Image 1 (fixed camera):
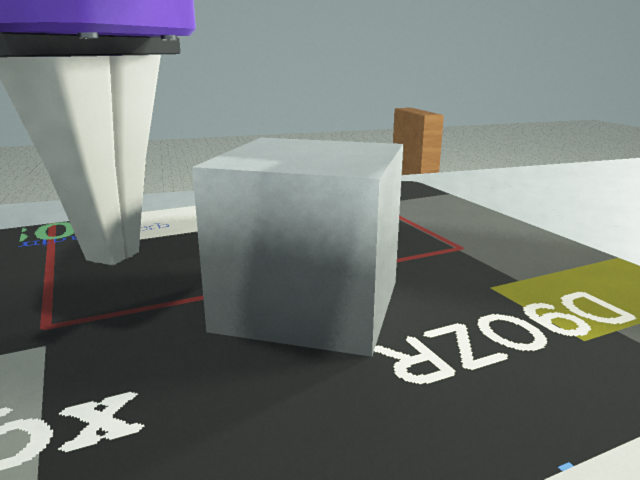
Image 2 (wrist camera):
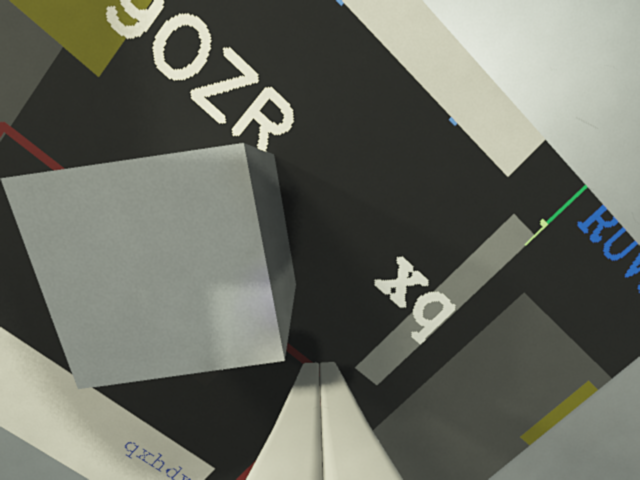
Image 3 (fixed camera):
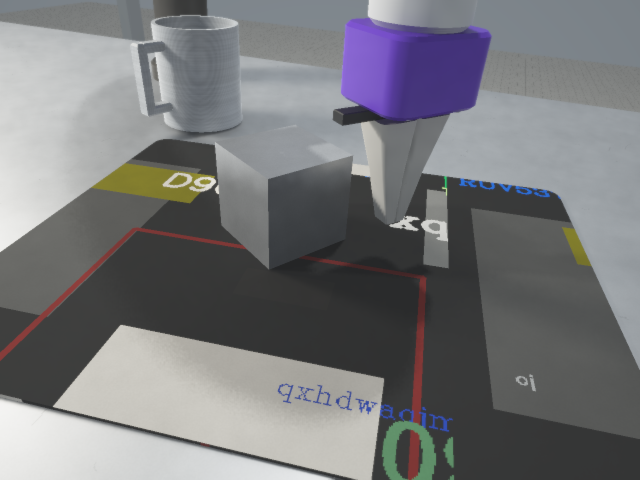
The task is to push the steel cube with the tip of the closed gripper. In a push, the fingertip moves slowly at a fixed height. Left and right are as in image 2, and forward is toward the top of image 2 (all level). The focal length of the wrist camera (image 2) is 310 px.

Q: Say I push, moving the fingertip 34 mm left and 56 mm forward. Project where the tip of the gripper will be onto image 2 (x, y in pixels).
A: (229, 243)

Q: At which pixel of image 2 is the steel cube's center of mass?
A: (195, 248)

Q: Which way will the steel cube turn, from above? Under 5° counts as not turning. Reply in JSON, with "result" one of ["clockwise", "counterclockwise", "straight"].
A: {"result": "counterclockwise"}

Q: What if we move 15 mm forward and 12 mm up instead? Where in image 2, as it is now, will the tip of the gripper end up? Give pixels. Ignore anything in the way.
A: (320, 358)

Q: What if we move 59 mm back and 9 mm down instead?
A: (319, 467)

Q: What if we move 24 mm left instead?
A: (263, 375)

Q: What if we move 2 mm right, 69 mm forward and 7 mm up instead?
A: (325, 213)
